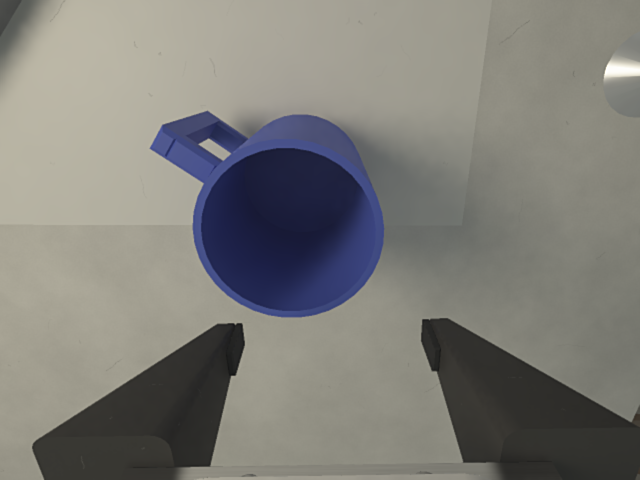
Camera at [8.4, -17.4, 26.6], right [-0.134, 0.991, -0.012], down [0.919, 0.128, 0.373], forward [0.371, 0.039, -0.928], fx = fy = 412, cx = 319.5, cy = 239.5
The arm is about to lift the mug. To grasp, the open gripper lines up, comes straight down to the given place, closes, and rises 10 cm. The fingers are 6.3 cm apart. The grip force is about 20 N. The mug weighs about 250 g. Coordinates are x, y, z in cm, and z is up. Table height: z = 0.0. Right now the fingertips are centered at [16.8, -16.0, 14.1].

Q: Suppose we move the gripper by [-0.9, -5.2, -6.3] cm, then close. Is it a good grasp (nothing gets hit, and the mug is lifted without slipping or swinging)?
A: Yes.
